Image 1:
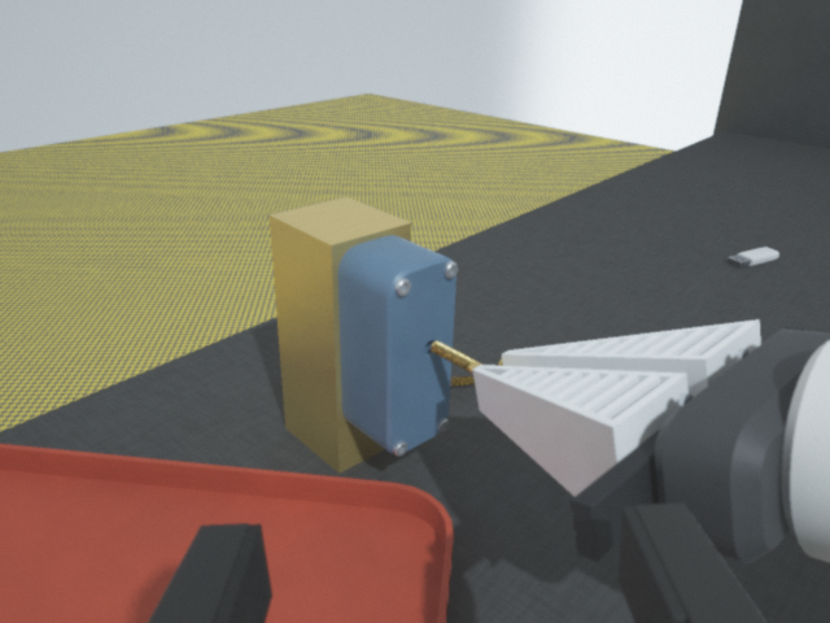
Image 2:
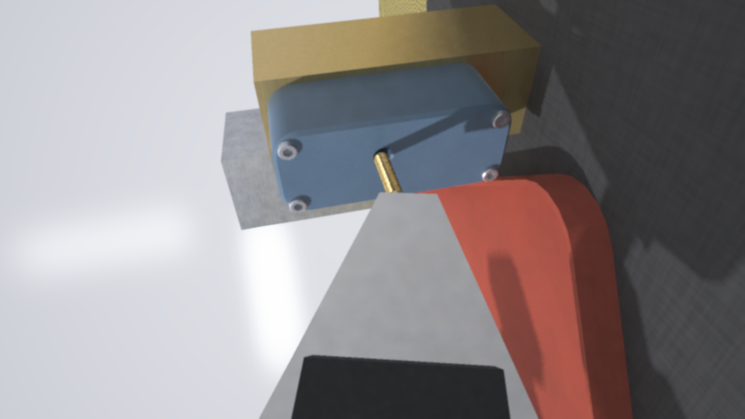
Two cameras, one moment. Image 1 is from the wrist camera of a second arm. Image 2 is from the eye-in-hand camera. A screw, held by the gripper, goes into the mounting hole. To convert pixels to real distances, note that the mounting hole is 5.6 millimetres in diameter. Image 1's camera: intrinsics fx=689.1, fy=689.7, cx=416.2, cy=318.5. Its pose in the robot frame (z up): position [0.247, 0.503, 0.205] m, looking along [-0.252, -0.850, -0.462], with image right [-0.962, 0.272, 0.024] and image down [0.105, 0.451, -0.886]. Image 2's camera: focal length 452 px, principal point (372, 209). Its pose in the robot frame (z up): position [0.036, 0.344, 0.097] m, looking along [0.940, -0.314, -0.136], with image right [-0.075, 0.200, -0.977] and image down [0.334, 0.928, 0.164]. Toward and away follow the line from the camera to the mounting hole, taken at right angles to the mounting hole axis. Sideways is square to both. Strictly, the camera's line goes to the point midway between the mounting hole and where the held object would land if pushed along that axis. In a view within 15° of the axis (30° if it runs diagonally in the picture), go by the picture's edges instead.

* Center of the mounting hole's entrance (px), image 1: (430, 348)
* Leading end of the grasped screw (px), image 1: (435, 346)
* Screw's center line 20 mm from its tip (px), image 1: (473, 367)
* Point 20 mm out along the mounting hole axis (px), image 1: (466, 369)
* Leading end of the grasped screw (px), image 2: (381, 158)
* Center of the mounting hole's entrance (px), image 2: (383, 155)
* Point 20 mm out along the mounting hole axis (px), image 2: (398, 194)
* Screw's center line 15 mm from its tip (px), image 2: (391, 186)
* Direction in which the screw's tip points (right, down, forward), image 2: [-0.21, -0.66, 0.72]
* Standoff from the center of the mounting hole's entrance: 1.9 mm
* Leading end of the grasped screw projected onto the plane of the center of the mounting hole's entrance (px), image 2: (379, 154)
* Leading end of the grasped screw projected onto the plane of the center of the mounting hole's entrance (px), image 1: (431, 344)
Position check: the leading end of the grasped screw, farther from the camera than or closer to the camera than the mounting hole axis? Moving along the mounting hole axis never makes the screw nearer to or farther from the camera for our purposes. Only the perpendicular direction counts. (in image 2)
Closer
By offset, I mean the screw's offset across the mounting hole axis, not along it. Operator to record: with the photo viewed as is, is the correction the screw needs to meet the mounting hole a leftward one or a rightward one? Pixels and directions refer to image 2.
Rightward
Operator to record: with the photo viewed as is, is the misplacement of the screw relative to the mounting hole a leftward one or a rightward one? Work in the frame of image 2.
Leftward
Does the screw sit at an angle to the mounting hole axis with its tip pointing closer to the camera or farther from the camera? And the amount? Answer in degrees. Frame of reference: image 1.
Closer, 1°
